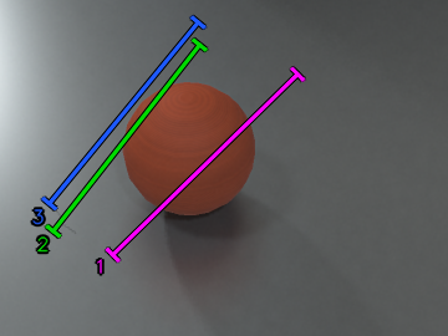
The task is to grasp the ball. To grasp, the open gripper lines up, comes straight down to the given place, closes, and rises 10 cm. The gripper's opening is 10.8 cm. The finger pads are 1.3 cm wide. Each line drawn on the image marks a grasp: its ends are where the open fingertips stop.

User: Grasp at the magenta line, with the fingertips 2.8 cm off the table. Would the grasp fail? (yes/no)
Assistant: no
